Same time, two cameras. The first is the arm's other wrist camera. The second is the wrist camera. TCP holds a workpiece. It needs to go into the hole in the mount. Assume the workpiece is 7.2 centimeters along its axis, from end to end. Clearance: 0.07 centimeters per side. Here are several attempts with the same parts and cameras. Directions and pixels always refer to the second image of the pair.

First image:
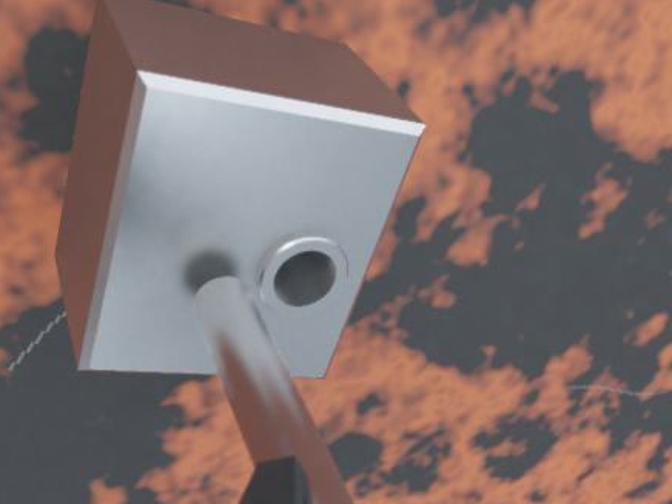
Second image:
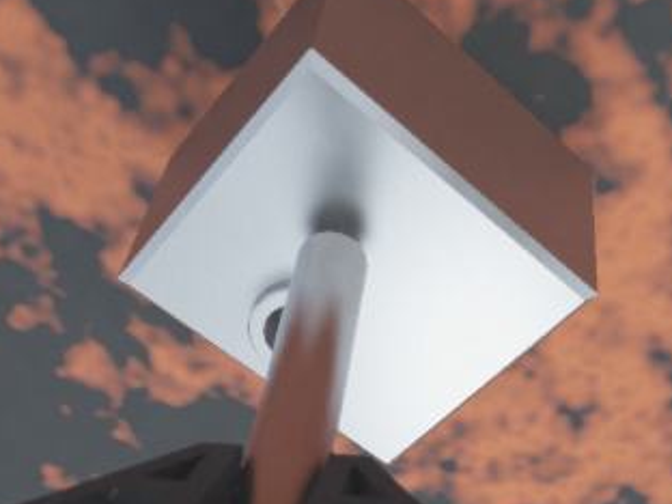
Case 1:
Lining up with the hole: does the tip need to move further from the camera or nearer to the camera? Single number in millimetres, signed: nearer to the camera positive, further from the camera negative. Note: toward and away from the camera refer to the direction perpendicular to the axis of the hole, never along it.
-15.4
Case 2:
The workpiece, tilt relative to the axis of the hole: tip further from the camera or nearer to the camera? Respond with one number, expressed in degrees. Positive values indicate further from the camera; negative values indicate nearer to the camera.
0
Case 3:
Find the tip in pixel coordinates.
[332, 263]
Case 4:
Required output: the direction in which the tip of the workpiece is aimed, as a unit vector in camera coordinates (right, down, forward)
[0.07, -0.72, 0.69]

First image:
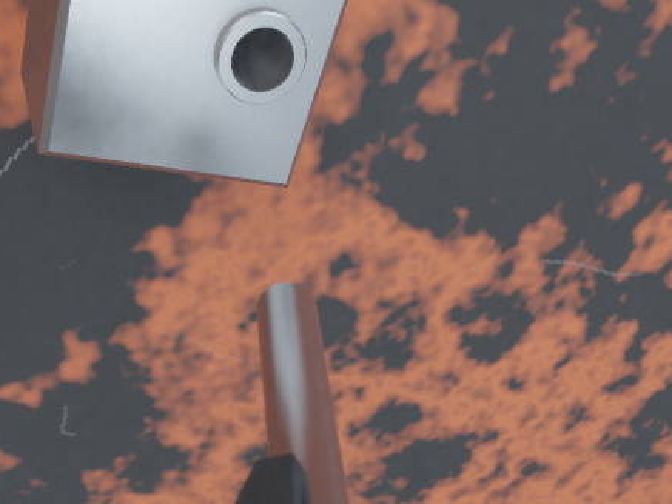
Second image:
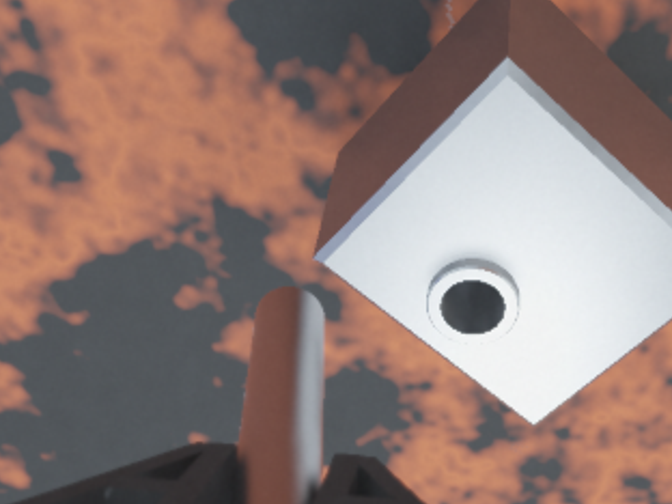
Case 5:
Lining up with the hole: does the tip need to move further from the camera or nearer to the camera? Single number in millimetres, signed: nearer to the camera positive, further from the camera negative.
-13.6
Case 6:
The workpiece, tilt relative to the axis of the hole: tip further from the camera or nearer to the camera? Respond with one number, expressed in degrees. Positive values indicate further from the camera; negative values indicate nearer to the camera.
13
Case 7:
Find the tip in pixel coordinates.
[290, 319]
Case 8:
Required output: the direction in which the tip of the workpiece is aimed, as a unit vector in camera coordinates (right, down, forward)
[-0.06, -0.56, 0.82]

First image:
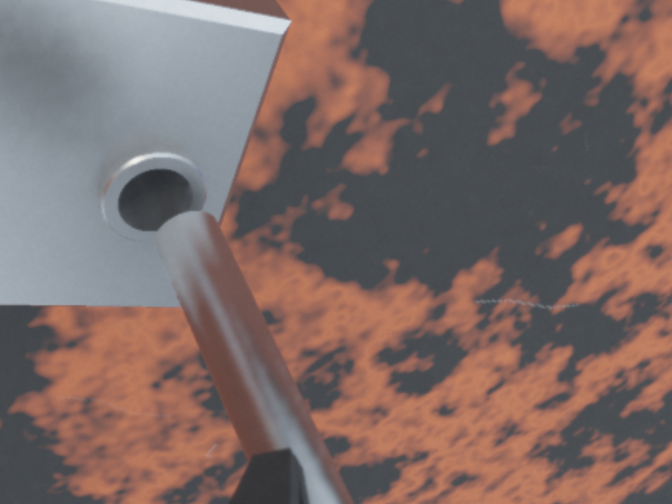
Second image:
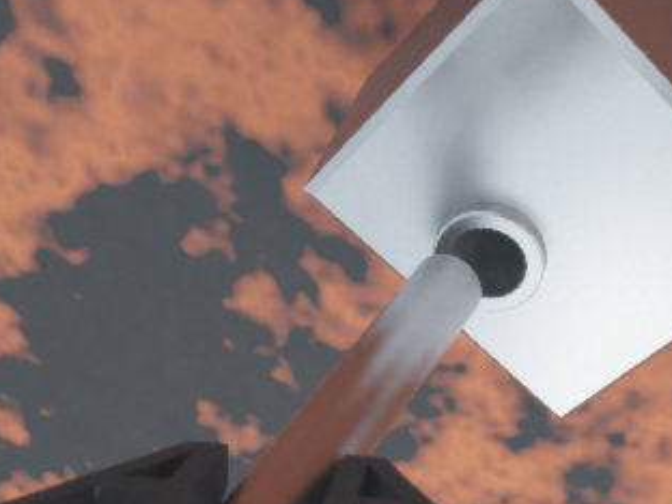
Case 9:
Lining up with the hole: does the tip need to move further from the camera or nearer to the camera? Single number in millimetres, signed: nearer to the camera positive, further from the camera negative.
2.8
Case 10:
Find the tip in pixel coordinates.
[448, 286]
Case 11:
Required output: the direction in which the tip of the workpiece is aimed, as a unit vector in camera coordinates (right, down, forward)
[0.39, -0.64, 0.66]

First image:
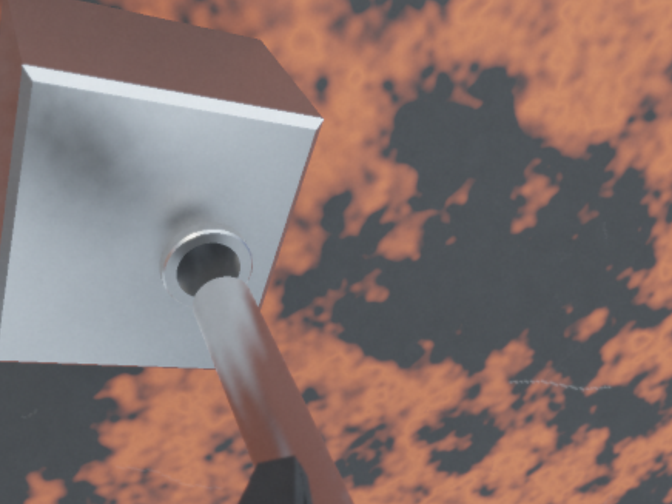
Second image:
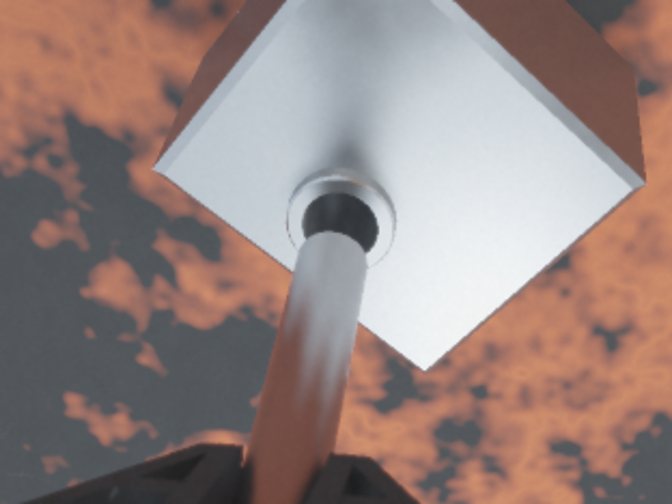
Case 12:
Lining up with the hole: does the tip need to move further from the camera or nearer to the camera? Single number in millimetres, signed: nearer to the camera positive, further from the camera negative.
0.0
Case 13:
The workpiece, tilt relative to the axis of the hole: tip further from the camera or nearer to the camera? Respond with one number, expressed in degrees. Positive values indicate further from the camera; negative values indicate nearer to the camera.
0
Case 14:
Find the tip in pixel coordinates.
[332, 263]
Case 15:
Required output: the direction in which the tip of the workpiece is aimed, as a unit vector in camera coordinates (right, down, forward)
[0.07, -0.72, 0.69]

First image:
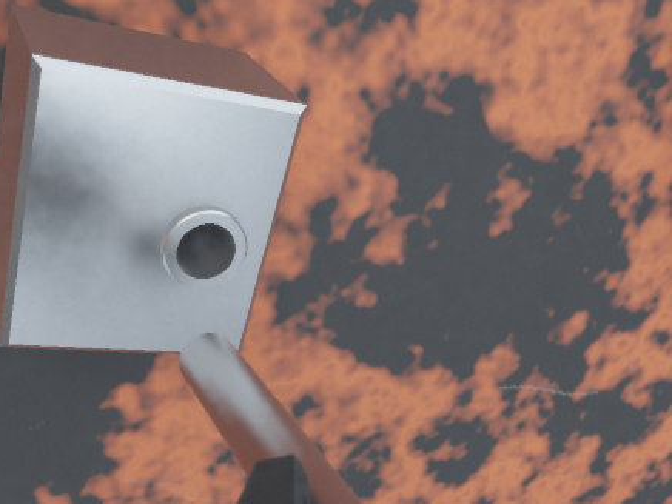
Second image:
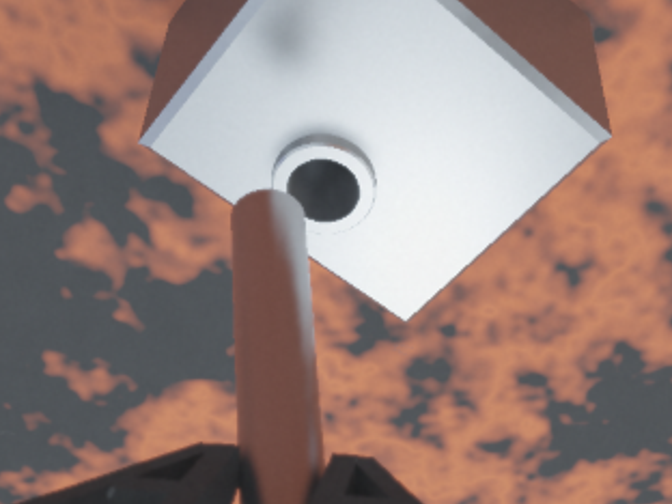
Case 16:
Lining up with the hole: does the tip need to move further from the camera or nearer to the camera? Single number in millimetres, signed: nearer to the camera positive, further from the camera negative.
-8.7
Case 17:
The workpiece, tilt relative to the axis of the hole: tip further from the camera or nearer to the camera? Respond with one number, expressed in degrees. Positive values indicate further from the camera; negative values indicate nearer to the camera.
-4
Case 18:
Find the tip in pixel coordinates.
[267, 218]
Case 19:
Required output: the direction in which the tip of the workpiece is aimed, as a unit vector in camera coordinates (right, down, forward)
[-0.11, -0.82, 0.56]
